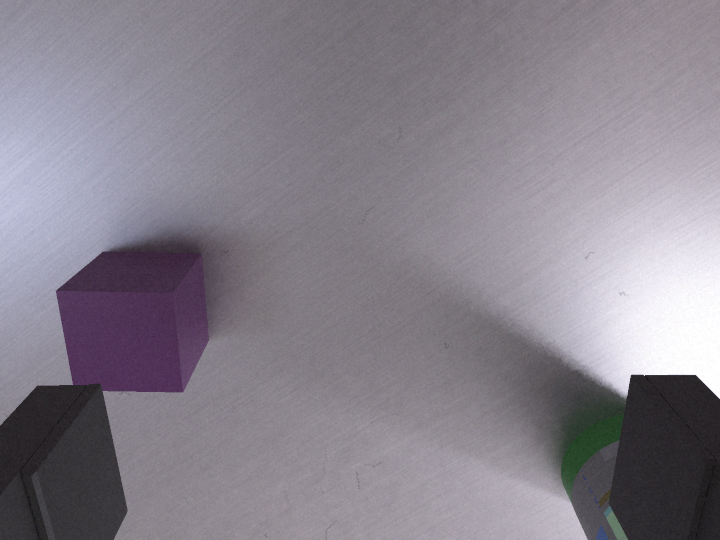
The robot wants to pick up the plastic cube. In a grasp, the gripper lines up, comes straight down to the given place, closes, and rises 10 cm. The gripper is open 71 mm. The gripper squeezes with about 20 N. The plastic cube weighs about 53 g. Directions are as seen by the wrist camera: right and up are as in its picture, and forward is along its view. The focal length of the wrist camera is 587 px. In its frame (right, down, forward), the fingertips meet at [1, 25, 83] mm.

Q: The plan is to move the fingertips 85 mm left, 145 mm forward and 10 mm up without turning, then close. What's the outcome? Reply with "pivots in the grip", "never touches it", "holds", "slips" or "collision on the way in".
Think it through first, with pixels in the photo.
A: Open fingertips: [52, 310] and [234, 307]
Their height above the table: 12 mm
Way in: clear.
The fingers overlap it by 27 mm from their tips.
Width at the pads: 39 mm
Once gripped, the pads press on it head-on.
Weight: about 53 g
Center of mass: [141, 318], 1 mm horizontally from the middle of where it's gripped
The pads can hold that.
Answer: holds

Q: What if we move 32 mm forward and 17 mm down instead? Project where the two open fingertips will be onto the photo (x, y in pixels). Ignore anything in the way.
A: [184, 483] and [545, 477]
